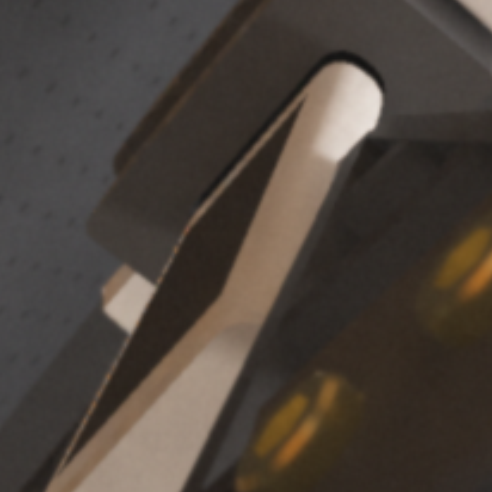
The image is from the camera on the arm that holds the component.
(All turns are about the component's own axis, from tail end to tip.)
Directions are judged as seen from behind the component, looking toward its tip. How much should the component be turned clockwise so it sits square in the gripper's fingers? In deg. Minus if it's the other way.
4

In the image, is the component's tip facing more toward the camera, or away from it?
Away

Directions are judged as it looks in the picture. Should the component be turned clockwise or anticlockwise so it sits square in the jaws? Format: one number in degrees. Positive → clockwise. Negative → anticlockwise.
4
